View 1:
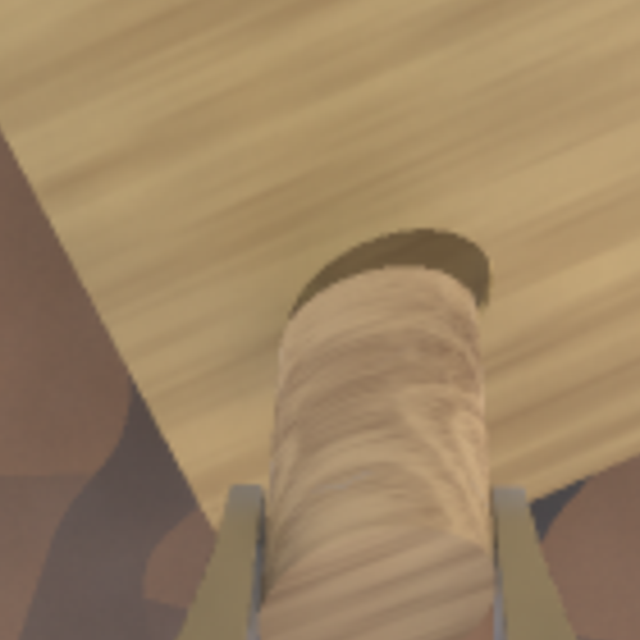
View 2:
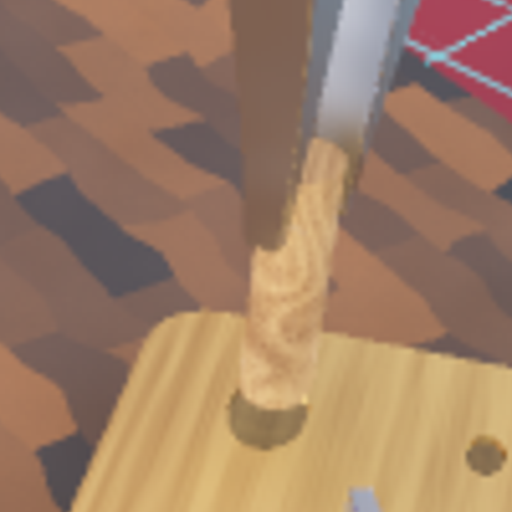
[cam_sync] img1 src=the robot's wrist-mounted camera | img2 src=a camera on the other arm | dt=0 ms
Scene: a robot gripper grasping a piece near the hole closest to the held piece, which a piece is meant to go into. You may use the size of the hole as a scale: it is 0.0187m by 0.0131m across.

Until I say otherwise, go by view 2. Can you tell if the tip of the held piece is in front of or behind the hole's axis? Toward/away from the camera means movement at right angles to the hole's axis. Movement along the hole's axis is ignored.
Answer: Behind
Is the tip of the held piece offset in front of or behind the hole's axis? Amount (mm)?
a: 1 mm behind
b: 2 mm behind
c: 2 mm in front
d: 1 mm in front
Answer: b
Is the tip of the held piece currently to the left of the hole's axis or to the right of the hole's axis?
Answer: Right
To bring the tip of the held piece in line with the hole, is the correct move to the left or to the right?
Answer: Left
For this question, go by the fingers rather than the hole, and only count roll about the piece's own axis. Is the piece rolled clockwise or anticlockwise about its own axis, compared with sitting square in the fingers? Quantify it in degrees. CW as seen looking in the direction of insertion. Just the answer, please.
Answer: Anticlockwise, 24 degrees
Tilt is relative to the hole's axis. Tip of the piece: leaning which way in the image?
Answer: Left
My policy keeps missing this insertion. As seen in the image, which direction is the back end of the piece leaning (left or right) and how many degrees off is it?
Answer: Right, 2 degrees
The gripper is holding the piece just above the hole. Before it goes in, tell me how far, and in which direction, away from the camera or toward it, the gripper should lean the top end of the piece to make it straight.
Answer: 10 degrees, toward the camera
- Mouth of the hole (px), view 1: (391, 305)
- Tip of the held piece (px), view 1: (378, 334)
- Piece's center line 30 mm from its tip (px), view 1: (377, 532)
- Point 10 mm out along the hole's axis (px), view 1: (410, 355)
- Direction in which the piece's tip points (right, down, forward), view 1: [-0.02, -0.50, 0.87]
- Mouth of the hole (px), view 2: (268, 411)
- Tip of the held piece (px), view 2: (276, 380)
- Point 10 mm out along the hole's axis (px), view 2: (272, 364)
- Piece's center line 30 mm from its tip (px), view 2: (299, 213)
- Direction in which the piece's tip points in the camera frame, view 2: [-0.09, 0.84, 0.54]
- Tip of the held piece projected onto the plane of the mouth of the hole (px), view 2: (273, 404)
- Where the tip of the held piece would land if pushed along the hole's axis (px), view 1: (368, 309)
